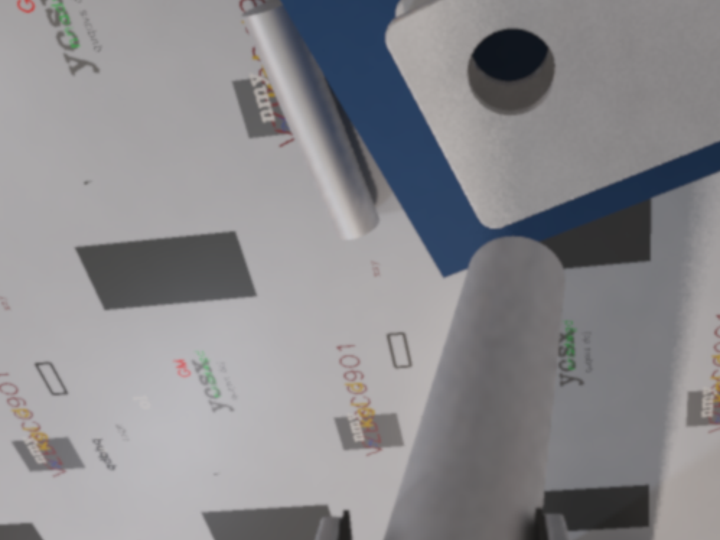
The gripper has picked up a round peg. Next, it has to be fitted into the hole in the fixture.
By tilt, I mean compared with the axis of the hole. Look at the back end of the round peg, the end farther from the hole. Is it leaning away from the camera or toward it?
Toward it

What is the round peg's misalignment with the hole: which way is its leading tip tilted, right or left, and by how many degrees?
Right, 8 degrees

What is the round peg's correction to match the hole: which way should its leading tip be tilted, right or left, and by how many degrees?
Left, 8 degrees

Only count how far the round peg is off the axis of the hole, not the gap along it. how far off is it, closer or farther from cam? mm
farther, 22 mm

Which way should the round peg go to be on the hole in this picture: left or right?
right
